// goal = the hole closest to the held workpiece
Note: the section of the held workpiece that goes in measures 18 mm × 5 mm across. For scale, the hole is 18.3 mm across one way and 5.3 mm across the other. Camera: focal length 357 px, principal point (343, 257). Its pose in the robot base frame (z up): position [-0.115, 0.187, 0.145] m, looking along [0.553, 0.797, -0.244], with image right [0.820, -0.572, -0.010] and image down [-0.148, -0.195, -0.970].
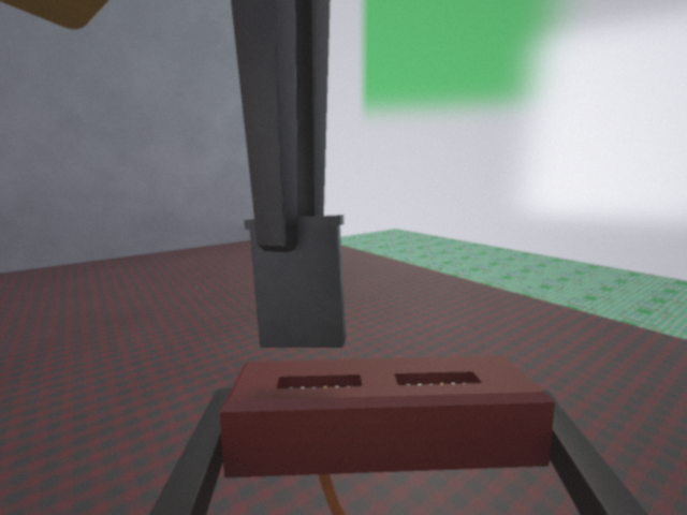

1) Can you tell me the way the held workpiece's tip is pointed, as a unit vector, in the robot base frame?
[-0.03, -0.11, -0.99]

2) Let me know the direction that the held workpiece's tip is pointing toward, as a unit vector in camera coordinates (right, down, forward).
[0.05, 0.99, 0.14]

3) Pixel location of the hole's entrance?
(319, 381)

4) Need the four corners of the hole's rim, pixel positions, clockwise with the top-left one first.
(279, 376), (360, 374), (362, 386), (275, 389)

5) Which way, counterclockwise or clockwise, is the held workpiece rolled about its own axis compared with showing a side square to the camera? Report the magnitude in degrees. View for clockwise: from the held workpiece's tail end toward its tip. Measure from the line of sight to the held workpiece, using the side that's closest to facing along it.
clockwise, 14.7°

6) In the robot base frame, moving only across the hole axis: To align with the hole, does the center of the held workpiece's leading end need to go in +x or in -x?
+x

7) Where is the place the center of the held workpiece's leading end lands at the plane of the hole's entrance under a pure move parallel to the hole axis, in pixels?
(304, 381)

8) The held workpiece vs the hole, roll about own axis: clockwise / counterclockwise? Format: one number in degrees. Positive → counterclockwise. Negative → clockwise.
-8.9

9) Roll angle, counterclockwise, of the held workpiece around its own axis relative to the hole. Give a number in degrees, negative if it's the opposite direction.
-8.9

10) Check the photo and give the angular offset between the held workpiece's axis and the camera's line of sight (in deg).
69.1°

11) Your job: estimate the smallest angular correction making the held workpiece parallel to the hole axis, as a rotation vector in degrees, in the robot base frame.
[3, 1, 0]

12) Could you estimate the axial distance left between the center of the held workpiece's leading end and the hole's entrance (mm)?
8.7 mm

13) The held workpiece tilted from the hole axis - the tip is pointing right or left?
right

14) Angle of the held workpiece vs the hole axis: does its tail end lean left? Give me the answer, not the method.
yes

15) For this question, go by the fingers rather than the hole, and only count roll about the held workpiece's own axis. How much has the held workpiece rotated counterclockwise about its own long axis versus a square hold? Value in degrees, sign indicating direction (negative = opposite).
12.7

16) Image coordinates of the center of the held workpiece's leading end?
(303, 343)

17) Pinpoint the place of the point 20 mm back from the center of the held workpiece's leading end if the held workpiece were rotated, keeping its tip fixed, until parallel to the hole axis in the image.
(300, 251)

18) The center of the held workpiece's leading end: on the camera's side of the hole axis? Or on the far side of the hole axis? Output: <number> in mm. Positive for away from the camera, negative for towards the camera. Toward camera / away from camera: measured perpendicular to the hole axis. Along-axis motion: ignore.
0.3

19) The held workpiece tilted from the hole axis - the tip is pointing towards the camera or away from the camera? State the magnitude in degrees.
towards, 1.9°

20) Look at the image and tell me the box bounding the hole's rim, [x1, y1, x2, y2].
[275, 374, 362, 389]

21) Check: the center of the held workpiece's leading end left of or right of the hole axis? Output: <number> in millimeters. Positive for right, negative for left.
-3.2

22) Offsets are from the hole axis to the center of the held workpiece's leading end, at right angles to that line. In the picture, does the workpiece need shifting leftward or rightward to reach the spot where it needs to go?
It needs shifting rightward.

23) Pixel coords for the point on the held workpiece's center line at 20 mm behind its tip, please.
(297, 251)

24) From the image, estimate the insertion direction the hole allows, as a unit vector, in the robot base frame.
[-0.05, -0.07, -1.00]

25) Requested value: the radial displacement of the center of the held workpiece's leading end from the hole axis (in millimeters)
3.2 mm
